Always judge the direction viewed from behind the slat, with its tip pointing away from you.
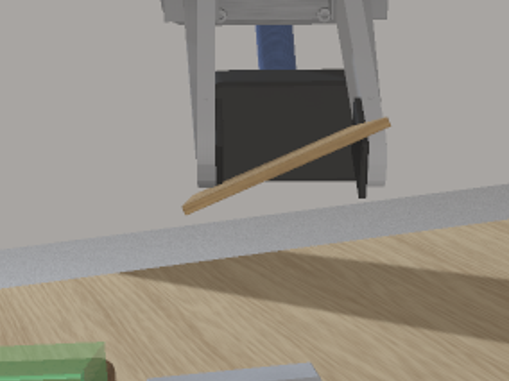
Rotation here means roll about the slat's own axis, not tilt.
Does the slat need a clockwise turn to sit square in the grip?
no
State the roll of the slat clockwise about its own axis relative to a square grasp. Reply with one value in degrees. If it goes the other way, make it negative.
+23
